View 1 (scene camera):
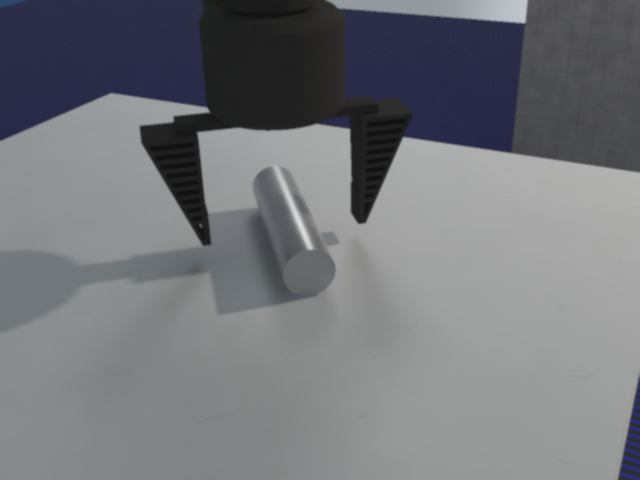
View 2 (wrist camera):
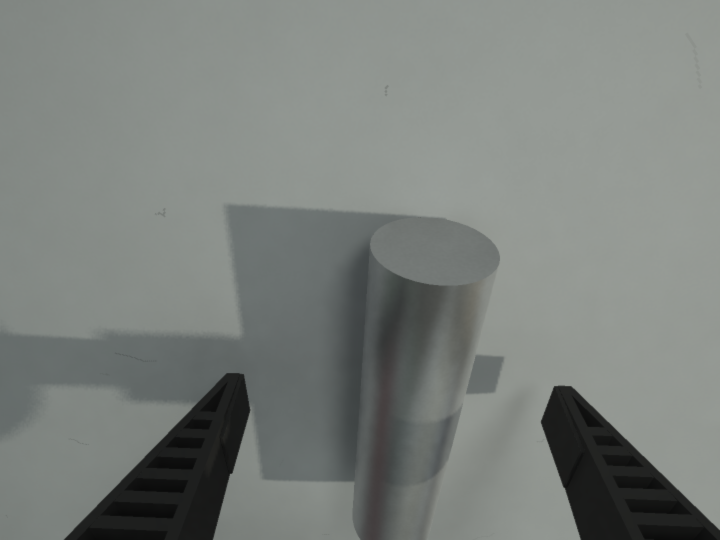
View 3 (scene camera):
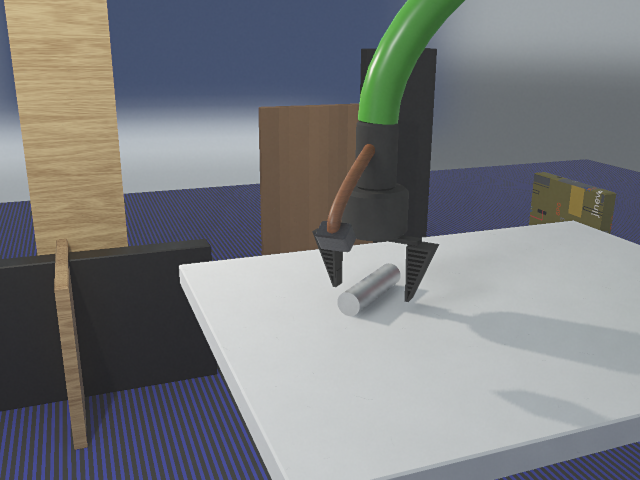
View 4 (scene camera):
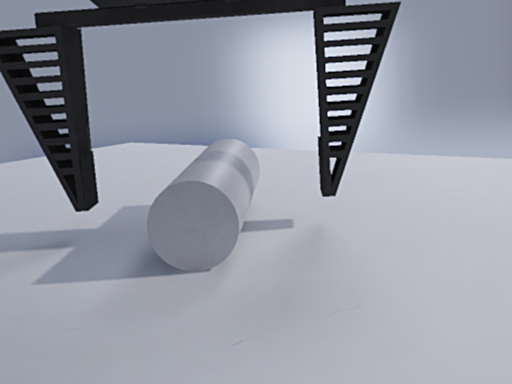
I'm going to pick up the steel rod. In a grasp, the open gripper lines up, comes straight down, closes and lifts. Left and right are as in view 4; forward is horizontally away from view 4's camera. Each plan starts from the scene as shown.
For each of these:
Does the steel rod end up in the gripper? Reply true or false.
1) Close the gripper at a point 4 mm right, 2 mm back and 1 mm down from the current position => true
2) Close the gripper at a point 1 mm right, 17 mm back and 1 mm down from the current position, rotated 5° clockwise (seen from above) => true
